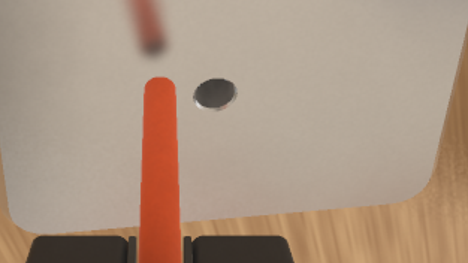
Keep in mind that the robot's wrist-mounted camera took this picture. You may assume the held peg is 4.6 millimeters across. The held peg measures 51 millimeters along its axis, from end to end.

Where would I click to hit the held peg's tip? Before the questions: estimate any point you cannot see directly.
(159, 87)

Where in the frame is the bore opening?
(215, 95)

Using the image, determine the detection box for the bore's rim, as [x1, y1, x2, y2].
[195, 80, 234, 109]

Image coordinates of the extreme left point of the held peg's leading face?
(148, 89)

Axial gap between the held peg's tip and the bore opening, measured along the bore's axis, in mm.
4.0 mm

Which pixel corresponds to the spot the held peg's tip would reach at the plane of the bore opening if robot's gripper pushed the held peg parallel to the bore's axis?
(157, 68)

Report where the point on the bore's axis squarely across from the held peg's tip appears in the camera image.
(219, 114)

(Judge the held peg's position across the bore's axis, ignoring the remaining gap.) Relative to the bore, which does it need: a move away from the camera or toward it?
away

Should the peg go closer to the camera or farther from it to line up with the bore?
Farther

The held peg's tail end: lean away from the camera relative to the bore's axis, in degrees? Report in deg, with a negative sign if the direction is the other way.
-9

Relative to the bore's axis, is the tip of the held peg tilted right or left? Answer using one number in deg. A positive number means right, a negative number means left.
4

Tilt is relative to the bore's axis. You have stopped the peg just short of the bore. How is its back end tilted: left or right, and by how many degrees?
Left, 4°
